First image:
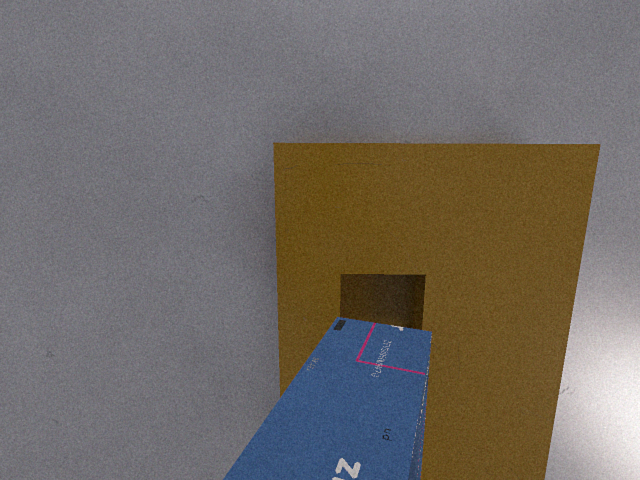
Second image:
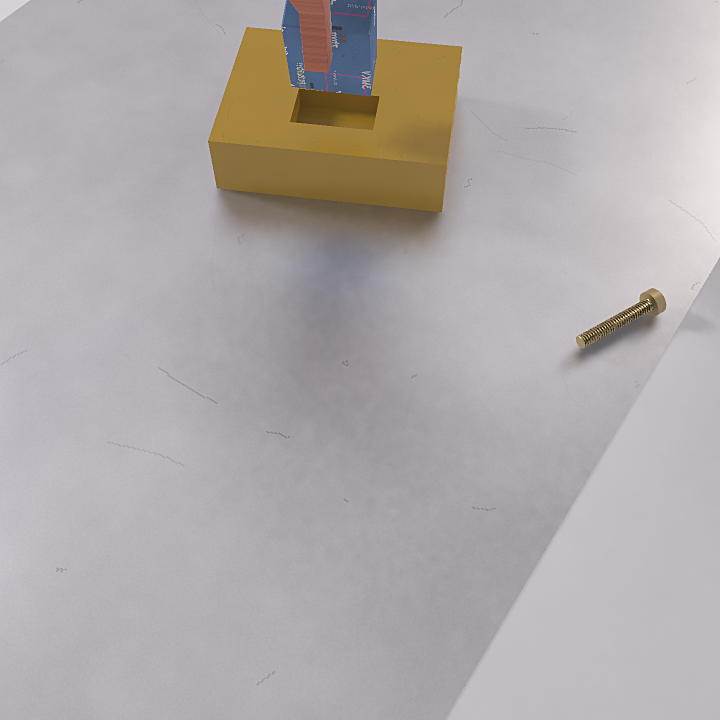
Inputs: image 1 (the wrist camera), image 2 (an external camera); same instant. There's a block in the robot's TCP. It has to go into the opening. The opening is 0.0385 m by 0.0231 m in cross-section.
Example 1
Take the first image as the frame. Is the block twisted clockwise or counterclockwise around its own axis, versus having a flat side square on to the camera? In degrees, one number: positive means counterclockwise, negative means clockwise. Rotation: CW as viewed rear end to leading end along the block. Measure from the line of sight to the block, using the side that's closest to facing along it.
12.9
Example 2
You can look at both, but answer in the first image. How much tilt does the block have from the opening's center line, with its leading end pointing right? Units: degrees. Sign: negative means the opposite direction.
19.4
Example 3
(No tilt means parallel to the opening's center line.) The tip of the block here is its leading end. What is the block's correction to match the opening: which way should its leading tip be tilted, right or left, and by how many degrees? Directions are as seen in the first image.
Left, 19.4 degrees
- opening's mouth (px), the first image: [380, 339]
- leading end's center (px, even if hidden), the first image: [380, 394]
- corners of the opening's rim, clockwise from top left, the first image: [340, 274], [425, 274], [417, 399], [338, 398]
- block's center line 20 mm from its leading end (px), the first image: [357, 466]
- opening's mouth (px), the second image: [335, 109]
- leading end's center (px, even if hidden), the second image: [334, 72]
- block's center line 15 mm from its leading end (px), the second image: [332, 53]
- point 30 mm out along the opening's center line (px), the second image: [333, 55]
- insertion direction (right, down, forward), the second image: [0.01, 0.55, 0.83]
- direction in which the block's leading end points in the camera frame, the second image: [0.02, 0.24, 0.97]
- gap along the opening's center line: 23.8 mm
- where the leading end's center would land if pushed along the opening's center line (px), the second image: [335, 114]
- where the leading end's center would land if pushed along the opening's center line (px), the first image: [368, 341]
